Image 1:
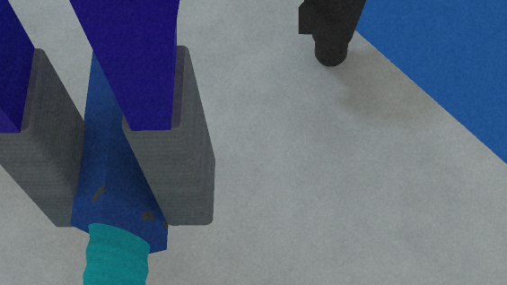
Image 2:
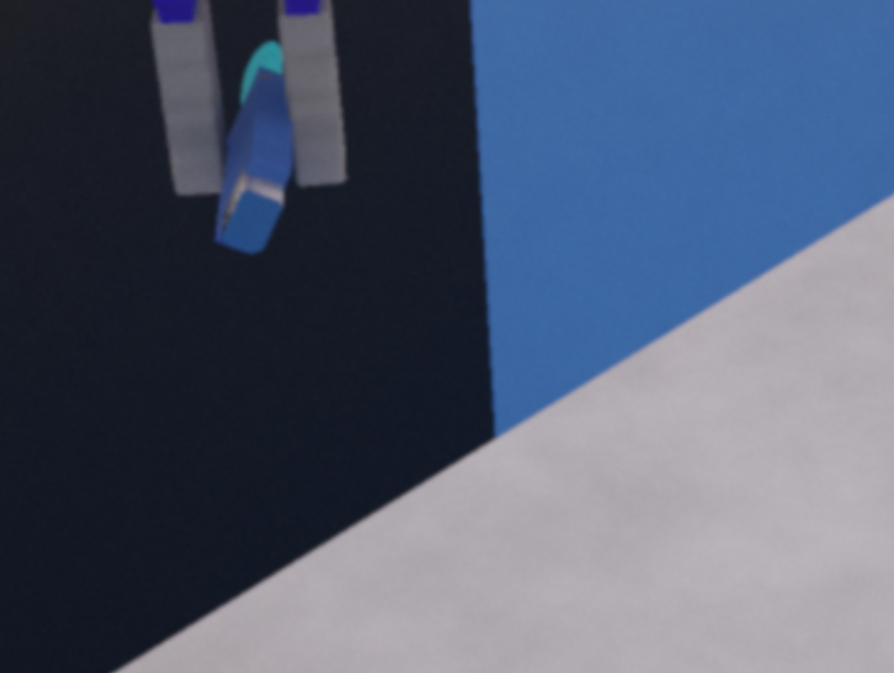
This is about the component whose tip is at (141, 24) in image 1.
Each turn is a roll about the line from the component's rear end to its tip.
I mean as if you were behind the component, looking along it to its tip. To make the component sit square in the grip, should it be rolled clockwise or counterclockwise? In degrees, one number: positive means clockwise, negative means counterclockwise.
27
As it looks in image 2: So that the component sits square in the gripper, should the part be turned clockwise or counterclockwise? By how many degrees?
27° counterclockwise
